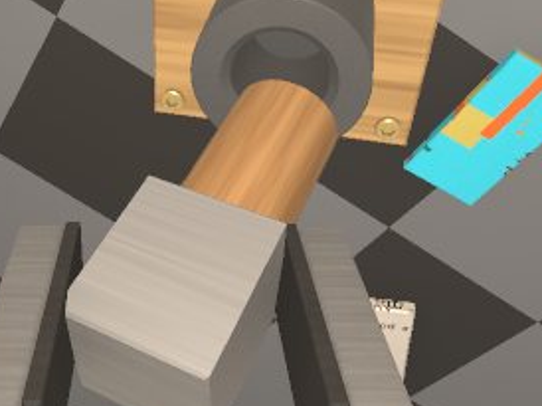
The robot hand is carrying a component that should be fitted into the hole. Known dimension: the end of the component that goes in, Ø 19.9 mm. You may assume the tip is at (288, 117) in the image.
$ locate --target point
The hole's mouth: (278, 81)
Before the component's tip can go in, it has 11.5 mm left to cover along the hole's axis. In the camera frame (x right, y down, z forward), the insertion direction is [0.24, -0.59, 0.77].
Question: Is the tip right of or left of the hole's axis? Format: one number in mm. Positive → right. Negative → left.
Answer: 3
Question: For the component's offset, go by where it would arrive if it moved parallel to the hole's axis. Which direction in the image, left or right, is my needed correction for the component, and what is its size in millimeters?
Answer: Left, 3 mm
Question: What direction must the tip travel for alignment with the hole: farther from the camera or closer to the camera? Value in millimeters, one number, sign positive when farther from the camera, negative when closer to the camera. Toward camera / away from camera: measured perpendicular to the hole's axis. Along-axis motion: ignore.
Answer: 0
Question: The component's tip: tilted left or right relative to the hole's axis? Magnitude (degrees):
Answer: 13° right
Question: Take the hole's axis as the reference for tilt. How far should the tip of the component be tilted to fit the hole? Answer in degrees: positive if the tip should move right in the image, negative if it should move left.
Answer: -13°
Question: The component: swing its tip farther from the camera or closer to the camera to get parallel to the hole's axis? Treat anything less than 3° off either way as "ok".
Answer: farther
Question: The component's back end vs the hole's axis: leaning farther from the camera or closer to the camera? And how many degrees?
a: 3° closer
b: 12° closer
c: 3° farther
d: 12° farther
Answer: d
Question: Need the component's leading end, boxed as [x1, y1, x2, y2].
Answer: [248, 81, 331, 150]
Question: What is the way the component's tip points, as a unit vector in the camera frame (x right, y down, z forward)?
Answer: [0.47, -0.67, 0.58]
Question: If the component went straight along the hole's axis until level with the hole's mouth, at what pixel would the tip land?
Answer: (294, 86)
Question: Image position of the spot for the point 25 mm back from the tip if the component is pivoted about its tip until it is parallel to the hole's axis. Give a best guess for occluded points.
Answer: (272, 200)
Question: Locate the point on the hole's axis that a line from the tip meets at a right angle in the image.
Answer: (271, 111)
